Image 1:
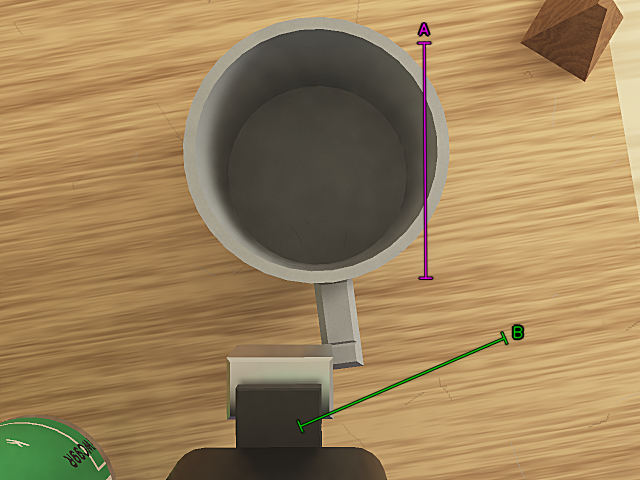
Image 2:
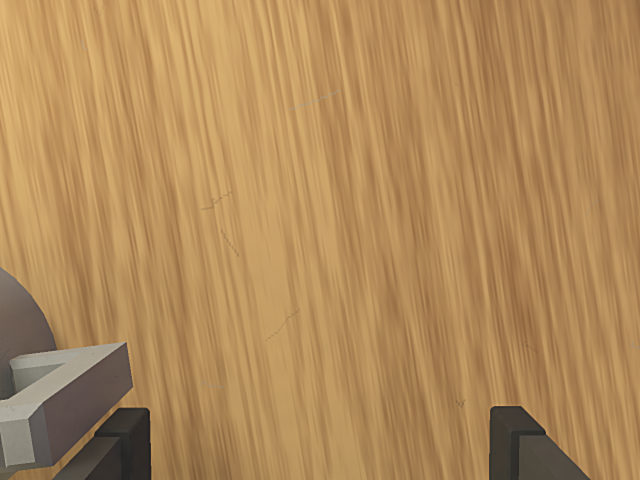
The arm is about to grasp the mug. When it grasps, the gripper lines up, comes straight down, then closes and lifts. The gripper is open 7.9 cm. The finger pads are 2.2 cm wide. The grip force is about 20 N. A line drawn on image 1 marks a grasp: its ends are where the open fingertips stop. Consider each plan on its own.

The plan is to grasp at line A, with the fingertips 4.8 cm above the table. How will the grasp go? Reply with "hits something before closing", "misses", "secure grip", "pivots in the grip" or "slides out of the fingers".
slides out of the fingers

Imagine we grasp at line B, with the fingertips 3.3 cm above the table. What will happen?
The fingers miss it, and close on air.

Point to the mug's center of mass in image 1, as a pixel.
(319, 183)
